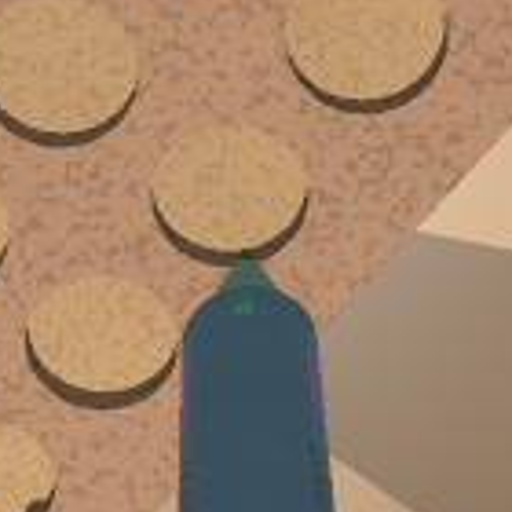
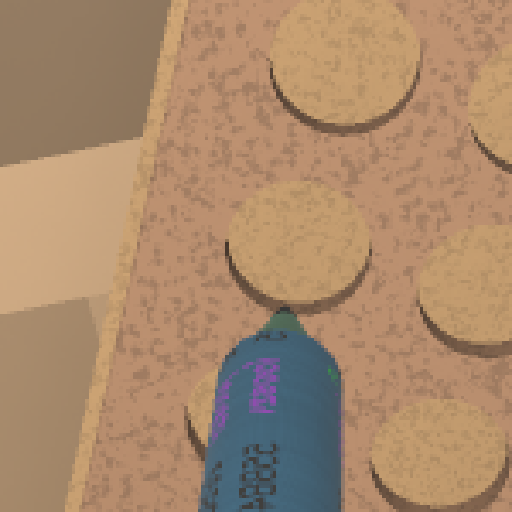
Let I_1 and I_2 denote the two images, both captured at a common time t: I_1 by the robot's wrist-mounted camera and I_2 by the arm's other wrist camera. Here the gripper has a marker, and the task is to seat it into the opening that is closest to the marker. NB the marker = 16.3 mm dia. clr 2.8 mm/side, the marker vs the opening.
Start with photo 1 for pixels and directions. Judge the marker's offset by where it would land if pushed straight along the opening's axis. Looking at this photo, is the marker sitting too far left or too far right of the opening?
It's sitting too far right.
